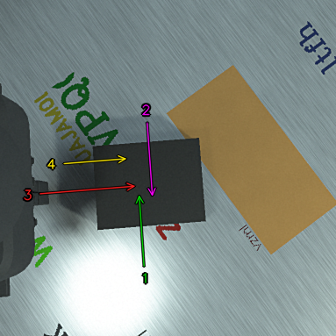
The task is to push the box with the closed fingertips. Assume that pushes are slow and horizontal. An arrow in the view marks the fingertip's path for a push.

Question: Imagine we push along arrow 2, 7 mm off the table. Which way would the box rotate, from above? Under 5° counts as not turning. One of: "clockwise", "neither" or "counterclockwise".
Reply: neither
